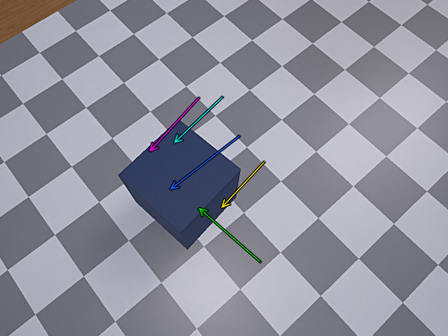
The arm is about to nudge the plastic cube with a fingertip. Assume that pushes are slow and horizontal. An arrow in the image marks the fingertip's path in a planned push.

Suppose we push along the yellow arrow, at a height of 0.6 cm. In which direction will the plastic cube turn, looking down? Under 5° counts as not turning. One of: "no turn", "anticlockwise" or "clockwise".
clockwise
